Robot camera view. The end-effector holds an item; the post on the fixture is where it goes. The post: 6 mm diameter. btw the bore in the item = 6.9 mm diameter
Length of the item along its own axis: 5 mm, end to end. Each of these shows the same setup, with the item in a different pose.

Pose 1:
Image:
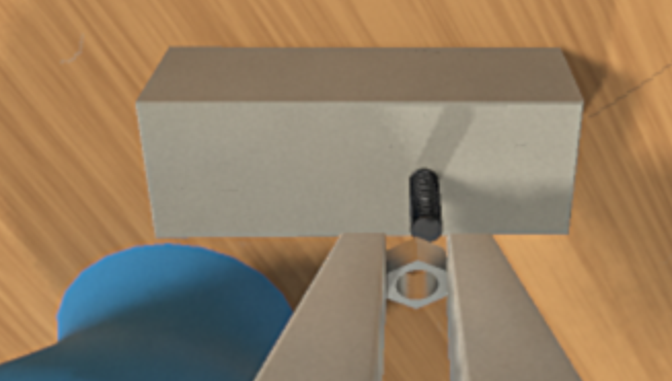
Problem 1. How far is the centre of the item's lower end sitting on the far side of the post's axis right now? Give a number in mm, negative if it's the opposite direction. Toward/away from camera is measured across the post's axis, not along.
-0.2

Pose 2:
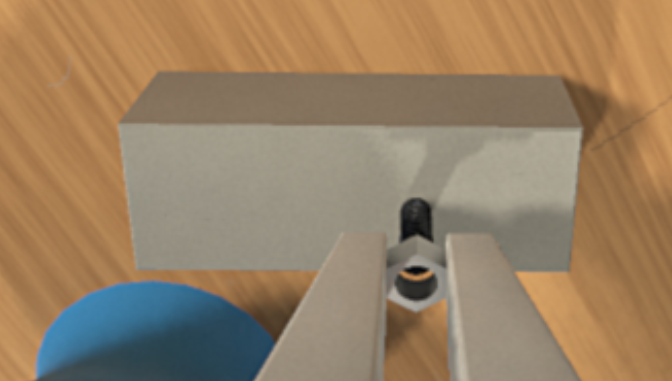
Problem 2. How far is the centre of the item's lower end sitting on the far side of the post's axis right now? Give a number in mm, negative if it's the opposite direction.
0.0

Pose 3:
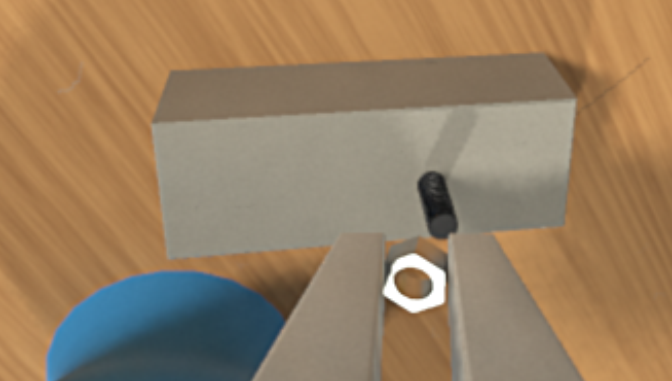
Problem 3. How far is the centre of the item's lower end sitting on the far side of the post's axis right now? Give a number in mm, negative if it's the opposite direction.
-5.3

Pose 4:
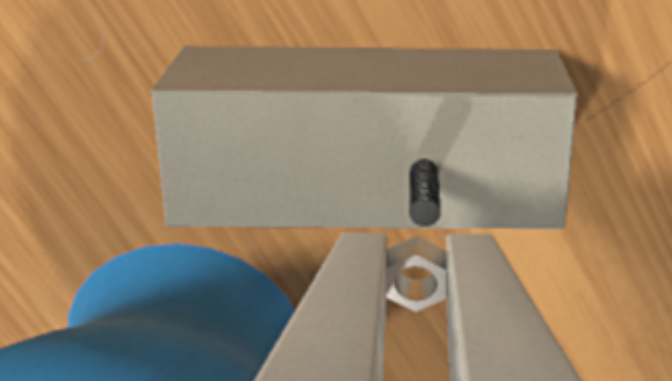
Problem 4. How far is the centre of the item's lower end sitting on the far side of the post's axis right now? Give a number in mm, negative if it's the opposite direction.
0.2

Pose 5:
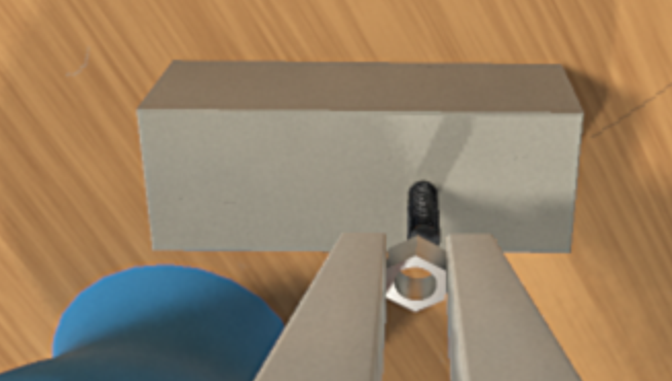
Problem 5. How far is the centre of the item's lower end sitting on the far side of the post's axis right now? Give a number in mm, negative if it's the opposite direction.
0.0
